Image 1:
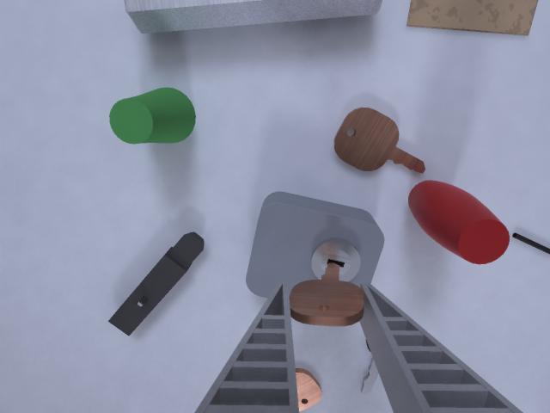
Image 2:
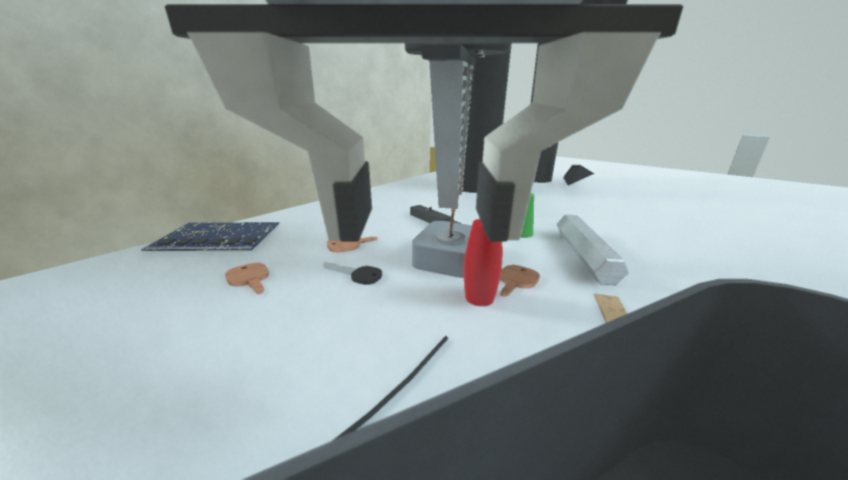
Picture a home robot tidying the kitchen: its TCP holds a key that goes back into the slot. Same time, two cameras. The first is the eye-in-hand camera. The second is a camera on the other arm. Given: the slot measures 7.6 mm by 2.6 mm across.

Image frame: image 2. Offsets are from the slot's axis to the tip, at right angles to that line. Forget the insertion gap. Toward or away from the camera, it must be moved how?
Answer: Toward the camera
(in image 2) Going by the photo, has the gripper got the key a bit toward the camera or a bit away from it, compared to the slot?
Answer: A bit away from the camera, 2.0 mm.
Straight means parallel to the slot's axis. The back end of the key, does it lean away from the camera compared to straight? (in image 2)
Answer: Yes
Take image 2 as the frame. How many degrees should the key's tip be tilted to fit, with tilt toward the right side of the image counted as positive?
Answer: 3.4°
